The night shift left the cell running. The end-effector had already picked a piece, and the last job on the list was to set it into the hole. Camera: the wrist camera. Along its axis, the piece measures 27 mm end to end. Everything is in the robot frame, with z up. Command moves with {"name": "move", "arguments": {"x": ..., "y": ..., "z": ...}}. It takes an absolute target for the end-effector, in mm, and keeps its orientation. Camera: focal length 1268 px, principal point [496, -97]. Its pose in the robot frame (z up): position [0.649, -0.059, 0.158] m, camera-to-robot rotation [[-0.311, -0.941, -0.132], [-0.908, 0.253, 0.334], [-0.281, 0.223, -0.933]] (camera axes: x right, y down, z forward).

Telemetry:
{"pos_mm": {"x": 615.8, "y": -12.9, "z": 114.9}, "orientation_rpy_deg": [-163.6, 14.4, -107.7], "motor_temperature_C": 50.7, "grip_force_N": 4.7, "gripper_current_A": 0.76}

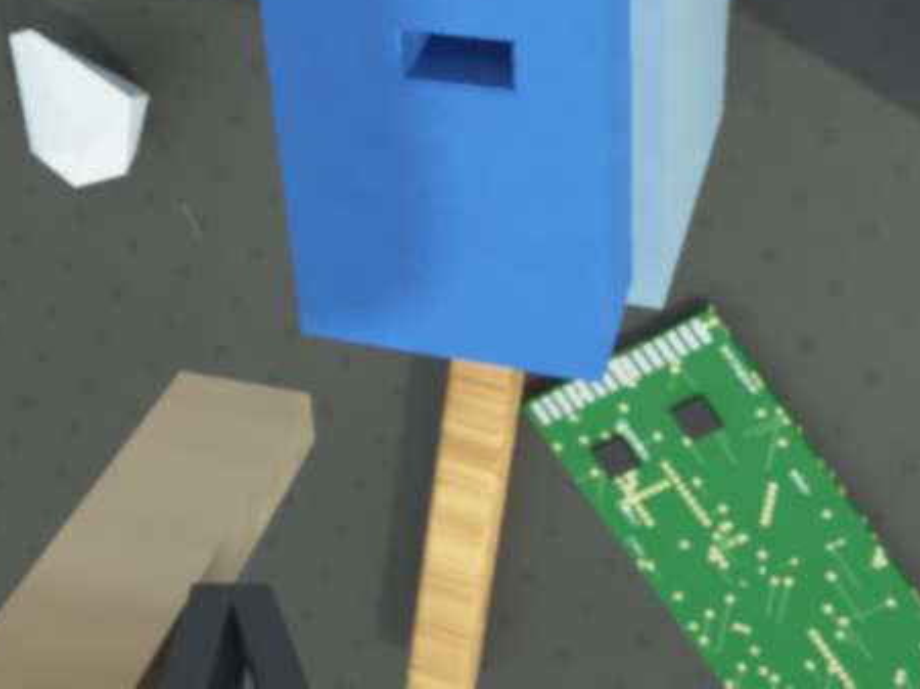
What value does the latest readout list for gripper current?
0.76 A
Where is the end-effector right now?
{"x": 615.8, "y": -12.9, "z": 114.9}
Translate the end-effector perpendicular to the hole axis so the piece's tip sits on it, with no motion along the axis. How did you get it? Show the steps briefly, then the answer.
Now at {"x": 615.8, "y": -12.9, "z": 114.9}
Move by {"x": 3.5, "y": -3.4, "z": 0.7}
x: 615.8 + 3.5 = 619.3
y: -12.9 - 3.4 = -16.3
z: 114.9 + 0.7 = 115.6
=> {"name": "move", "arguments": {"x": 619.3, "y": -16.3, "z": 115.6}}
